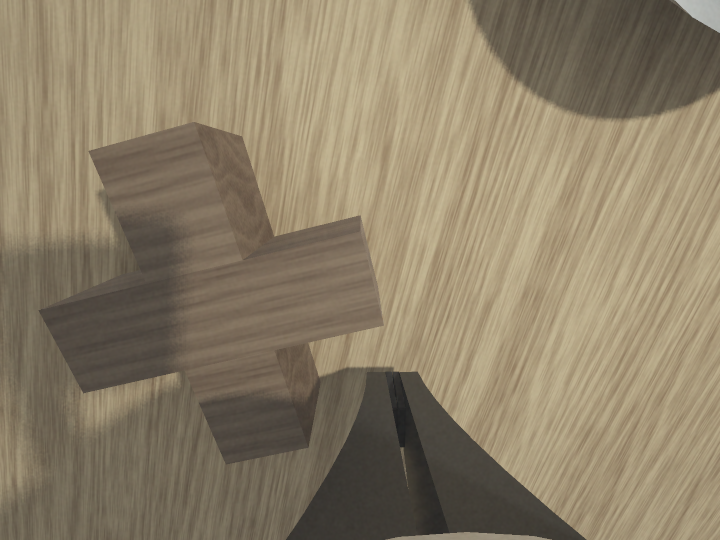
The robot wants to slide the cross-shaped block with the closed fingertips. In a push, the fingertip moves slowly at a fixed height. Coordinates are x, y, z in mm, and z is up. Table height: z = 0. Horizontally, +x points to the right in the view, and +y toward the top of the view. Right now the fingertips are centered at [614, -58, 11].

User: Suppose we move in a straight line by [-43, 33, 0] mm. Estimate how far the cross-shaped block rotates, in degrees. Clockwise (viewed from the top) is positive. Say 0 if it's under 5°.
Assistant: 0
